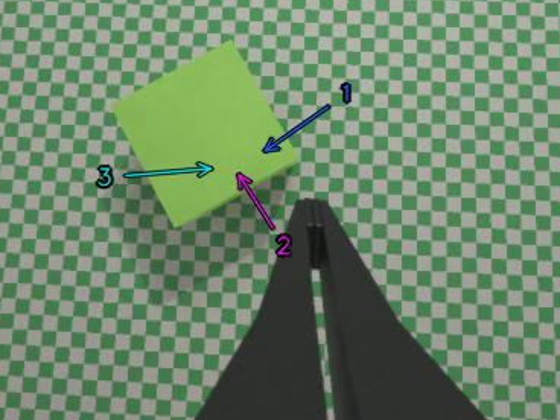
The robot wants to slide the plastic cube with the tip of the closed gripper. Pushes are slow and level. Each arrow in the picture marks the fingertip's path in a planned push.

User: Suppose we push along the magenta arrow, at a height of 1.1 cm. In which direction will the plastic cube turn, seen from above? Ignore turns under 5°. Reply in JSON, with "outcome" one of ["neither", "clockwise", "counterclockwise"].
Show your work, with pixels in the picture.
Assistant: The push goes from [272, 228] to [238, 175].
In the picture, it goes mostly up.
The center of mass is at [213, 138]. Projected to the push's height, it's at [218, 142].
The push's line passes through the center of mass.
Pushing up, through the center of mass, slides it with almost no turn.
Answer: {"outcome": "neither"}
